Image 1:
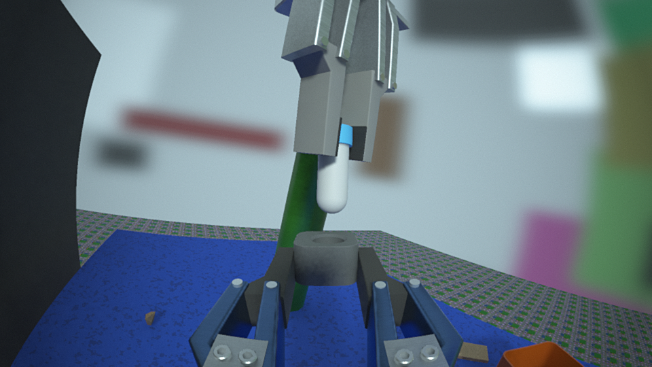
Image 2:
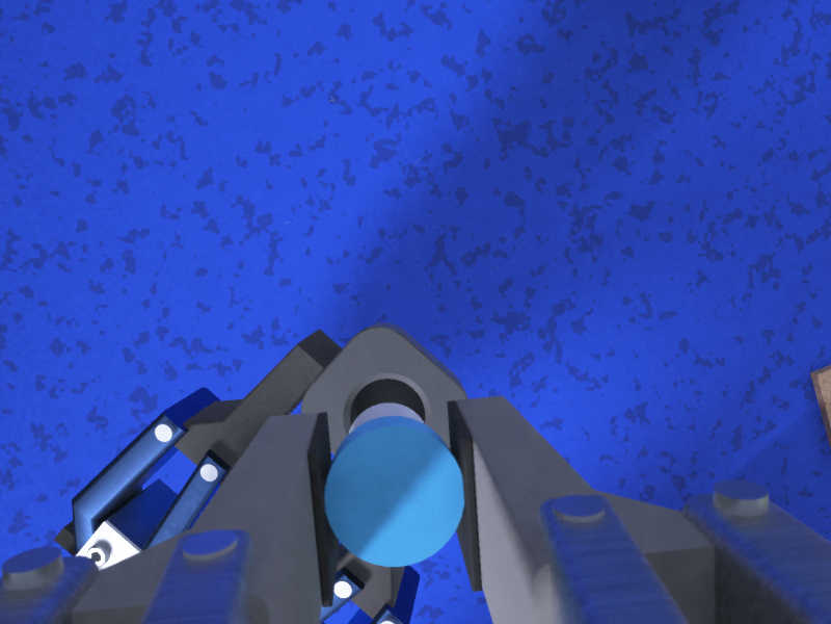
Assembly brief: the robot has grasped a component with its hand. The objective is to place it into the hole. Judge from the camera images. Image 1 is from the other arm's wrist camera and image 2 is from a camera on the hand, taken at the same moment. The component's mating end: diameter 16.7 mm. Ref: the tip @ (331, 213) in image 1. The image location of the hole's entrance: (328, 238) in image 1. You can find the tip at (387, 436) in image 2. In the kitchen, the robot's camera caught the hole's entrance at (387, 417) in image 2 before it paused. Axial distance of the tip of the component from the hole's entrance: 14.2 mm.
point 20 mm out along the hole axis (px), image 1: (328, 202)
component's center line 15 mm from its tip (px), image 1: (332, 185)
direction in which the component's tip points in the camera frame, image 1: [-0.04, 1.00, -0.02]
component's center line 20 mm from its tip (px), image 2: (390, 456)
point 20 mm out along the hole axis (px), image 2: (382, 435)
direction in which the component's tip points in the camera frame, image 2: [-0.07, 0.01, 1.00]
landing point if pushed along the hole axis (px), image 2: (390, 424)
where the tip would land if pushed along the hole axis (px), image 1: (331, 238)

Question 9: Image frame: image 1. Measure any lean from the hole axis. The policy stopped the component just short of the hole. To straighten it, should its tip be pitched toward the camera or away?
Its tip should be pitched away from the camera.

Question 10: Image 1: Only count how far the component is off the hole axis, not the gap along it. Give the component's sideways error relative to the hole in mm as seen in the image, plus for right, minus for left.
+1.7 mm

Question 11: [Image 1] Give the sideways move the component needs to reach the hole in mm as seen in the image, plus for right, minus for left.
-1.7 mm

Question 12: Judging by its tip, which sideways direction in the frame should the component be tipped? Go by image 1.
Right

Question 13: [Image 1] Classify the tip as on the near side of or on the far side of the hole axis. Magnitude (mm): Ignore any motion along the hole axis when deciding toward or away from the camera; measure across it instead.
0.6 mm to the near side

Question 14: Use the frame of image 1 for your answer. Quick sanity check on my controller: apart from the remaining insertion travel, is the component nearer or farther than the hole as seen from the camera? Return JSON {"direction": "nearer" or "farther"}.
{"direction": "nearer"}
